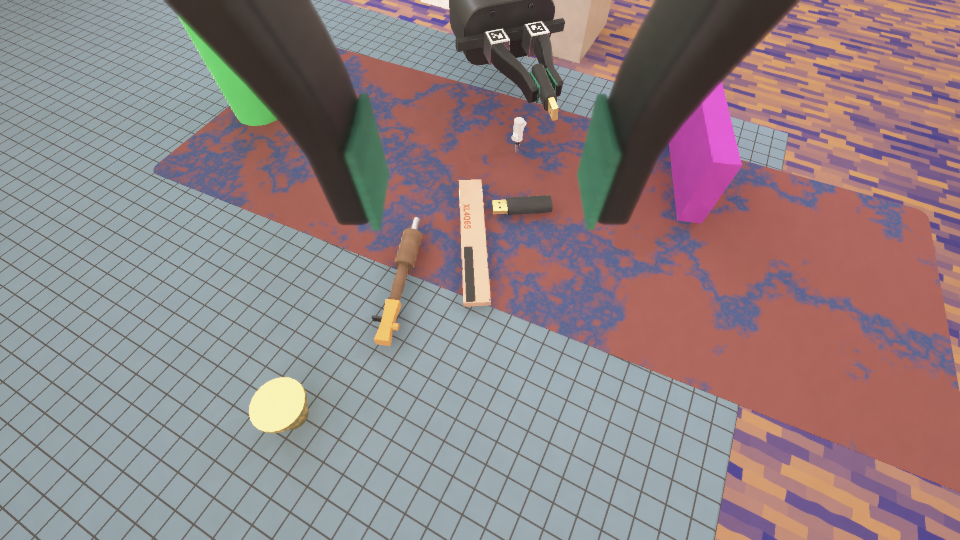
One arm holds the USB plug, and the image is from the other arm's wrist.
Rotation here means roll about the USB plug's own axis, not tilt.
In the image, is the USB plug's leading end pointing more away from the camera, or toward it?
Toward
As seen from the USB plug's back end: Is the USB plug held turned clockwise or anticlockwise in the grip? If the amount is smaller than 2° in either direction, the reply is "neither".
Clockwise
